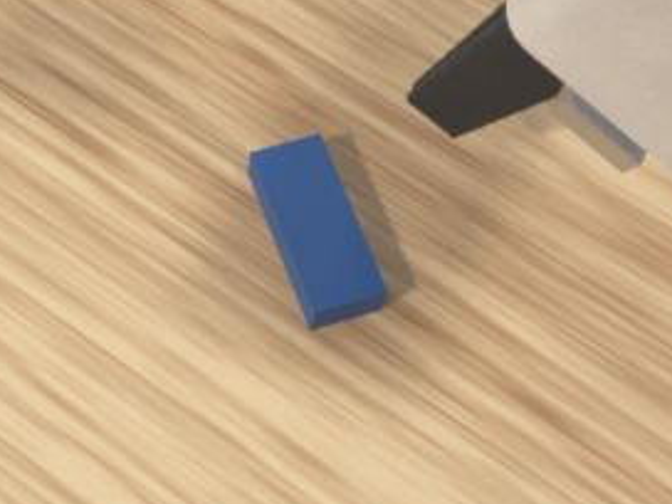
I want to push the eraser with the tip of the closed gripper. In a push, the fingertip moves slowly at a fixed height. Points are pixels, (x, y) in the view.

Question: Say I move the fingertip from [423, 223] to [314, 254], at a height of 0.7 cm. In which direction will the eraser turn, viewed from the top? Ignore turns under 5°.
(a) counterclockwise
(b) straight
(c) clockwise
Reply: c
